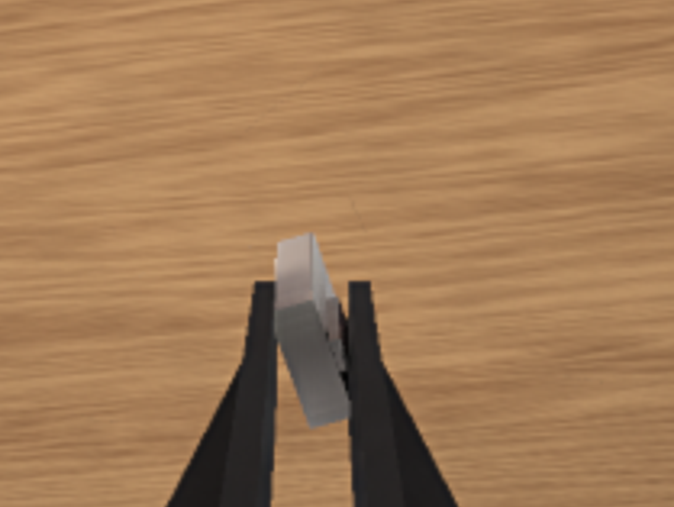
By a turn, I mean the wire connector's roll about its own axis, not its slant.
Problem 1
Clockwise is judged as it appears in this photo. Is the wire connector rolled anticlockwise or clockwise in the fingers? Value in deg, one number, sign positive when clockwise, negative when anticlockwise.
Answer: -18
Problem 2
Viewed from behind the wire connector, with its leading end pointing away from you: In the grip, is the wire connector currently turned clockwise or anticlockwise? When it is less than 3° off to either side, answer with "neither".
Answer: Anticlockwise
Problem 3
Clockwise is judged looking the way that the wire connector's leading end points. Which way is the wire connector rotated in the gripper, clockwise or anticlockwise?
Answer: Anticlockwise
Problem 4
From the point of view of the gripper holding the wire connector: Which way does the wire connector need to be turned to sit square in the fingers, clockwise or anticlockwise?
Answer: Clockwise
